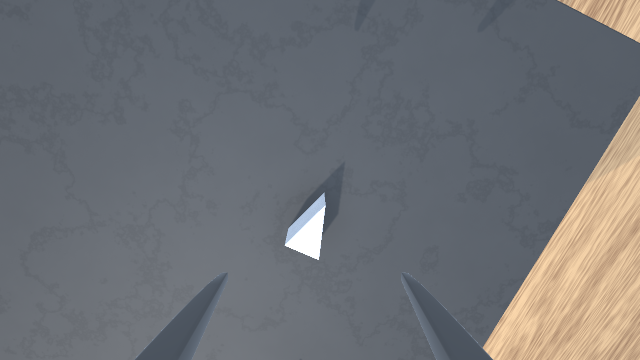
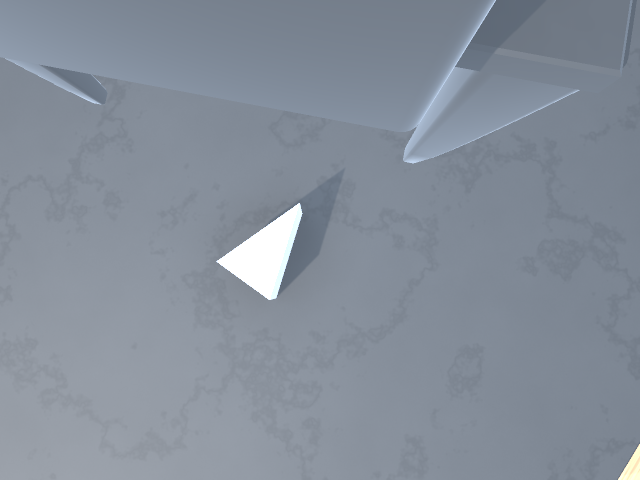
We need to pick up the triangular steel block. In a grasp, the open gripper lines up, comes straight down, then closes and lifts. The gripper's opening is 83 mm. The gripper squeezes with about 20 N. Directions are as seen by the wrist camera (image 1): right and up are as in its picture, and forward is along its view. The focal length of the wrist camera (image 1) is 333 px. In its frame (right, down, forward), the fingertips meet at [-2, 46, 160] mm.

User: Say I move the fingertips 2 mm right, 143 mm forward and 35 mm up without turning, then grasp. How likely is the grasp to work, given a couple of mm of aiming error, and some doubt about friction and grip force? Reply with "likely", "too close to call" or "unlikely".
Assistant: too close to call

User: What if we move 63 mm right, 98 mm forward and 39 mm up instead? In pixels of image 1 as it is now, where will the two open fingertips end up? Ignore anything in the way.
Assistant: [344, 188] and [451, 188]

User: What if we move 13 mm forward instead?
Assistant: [235, 268] and [394, 268]
